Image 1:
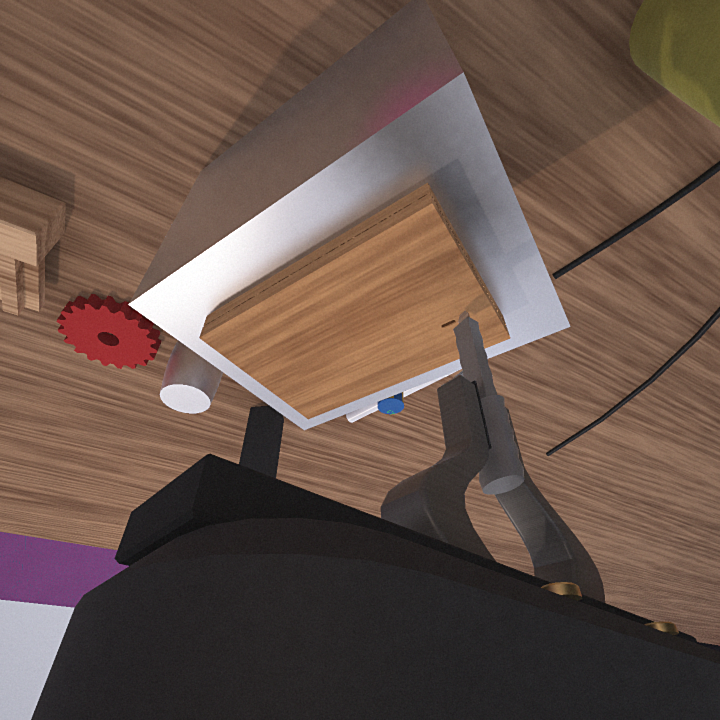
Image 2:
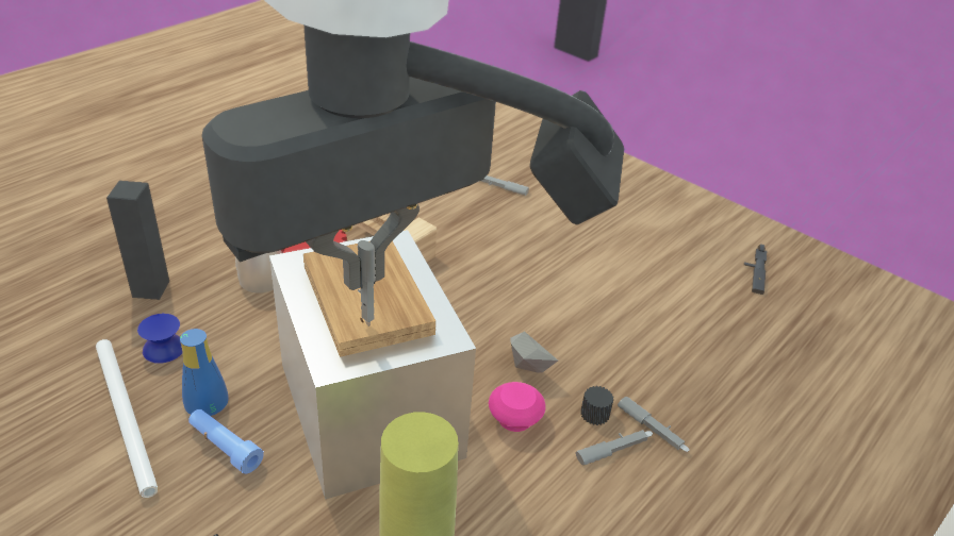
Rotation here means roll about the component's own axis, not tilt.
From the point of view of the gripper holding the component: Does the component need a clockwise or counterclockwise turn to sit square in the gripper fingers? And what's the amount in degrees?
clockwise, 10 deg

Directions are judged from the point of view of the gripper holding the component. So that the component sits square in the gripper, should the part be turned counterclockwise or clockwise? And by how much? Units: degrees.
clockwise, 10 deg

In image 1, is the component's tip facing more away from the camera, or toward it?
away
